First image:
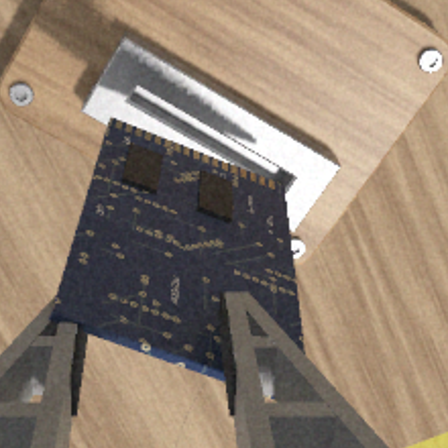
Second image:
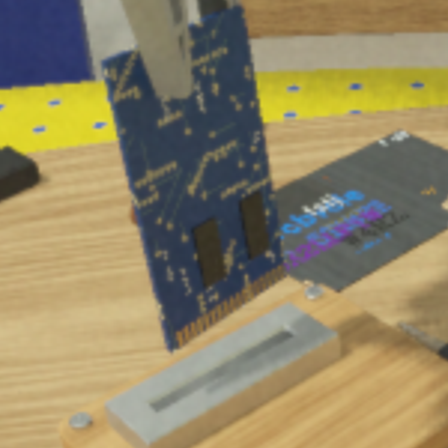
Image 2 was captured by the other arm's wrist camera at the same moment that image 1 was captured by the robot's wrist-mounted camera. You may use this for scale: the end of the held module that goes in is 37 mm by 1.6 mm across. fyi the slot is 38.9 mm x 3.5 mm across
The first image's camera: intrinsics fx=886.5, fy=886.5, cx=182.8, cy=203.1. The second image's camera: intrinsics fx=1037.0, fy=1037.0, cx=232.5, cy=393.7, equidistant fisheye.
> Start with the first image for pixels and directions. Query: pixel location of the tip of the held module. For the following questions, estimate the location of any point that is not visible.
(197, 154)

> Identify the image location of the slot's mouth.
(213, 140)

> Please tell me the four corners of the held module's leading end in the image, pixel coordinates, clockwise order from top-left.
(110, 116), (284, 184), (281, 191), (107, 123)

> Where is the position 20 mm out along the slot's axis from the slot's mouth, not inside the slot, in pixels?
(219, 174)

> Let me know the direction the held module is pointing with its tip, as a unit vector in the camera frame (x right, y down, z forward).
[0.04, -0.48, 0.88]

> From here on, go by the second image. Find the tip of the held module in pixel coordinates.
(230, 312)

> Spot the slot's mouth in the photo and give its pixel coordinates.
(223, 366)

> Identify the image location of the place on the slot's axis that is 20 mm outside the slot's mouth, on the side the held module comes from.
(214, 294)

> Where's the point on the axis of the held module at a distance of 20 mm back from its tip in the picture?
(214, 232)

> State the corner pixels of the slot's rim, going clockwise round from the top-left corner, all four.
(148, 402), (285, 326), (294, 332), (157, 410)

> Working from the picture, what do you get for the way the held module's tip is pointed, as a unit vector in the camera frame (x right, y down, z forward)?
[0.16, 0.81, 0.56]

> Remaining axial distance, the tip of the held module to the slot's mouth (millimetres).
13 mm

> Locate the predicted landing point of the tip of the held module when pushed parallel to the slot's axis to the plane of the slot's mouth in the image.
(235, 357)

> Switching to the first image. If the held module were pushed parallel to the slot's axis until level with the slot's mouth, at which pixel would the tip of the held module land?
(194, 134)

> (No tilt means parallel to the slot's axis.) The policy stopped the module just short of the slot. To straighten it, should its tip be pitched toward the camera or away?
Its tip should be pitched away from the camera.

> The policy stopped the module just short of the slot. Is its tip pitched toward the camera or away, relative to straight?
Its tip is pitched toward the camera.

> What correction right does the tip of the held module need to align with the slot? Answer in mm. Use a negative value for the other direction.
4

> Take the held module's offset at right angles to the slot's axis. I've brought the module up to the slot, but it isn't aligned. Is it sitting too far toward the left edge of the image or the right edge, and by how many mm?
The left edge, 4 mm

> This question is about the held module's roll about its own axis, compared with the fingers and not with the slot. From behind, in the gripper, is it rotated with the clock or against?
with

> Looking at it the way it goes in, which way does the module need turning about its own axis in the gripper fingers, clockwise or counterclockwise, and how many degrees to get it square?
21° counterclockwise

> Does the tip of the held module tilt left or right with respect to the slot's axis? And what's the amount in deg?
5° right

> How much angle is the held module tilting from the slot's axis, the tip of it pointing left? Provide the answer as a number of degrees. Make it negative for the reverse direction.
-5

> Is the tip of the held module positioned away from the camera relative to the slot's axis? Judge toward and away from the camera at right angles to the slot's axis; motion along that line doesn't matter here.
no

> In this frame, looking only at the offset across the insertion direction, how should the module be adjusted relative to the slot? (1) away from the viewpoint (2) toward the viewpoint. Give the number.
1

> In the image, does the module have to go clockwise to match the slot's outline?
Yes.

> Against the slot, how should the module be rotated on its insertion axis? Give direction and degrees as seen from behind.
Clockwise 9°

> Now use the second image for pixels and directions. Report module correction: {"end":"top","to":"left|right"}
{"end":"top","to":"right"}
